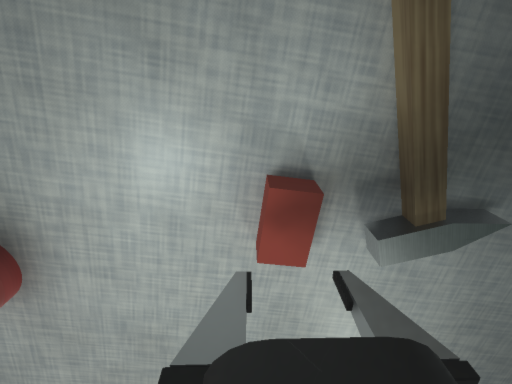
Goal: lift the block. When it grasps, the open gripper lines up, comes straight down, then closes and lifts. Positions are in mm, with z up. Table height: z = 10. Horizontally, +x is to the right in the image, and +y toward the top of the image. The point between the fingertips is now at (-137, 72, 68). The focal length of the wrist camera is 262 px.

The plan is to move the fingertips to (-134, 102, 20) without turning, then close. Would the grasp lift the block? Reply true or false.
false

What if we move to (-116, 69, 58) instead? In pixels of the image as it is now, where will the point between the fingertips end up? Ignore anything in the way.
(329, 264)

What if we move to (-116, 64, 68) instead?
(333, 286)

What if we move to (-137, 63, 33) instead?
(282, 247)

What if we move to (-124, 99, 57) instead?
(318, 214)

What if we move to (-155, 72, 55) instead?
(254, 258)

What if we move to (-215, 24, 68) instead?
(144, 347)

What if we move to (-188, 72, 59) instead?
(189, 264)
